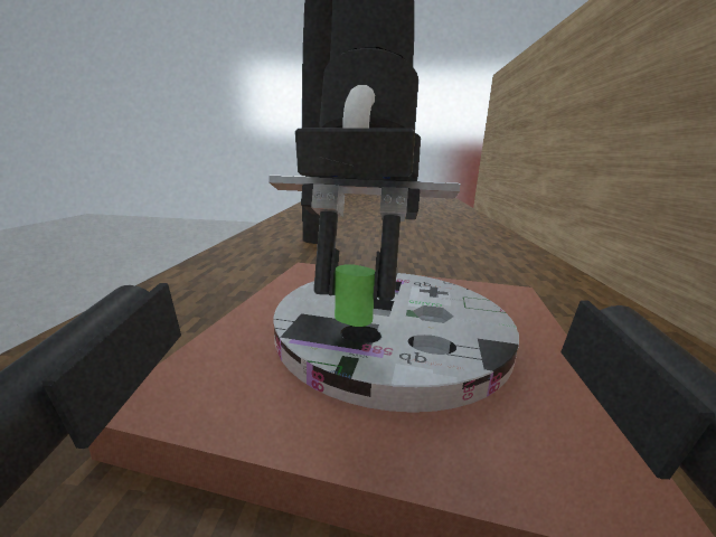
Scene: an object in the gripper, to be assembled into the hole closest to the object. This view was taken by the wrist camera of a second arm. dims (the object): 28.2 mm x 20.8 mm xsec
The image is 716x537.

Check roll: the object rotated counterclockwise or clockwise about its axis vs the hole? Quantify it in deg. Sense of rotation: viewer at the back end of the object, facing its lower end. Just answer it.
19° clockwise

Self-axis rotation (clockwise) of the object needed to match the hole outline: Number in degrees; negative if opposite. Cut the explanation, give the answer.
-19

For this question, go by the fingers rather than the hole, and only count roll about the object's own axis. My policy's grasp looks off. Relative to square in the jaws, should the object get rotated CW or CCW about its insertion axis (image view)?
CCW

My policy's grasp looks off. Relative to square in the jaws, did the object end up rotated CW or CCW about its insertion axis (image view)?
CW
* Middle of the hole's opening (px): (361, 333)
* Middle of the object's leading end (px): (353, 318)
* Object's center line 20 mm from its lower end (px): (354, 292)
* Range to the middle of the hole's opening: 24.1 cm
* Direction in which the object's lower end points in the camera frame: [-0.03, 0.95, 0.32]
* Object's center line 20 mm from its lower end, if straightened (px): (354, 292)
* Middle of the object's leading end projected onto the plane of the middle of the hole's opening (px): (353, 331)
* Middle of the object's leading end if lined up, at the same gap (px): (362, 319)
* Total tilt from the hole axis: 0°
